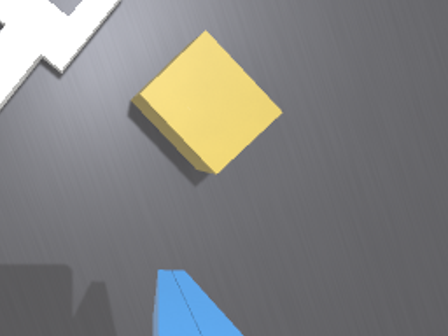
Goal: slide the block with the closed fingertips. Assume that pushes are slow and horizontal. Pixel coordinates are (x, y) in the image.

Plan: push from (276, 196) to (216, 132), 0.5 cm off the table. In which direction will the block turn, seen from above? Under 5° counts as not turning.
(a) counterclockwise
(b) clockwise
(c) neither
c
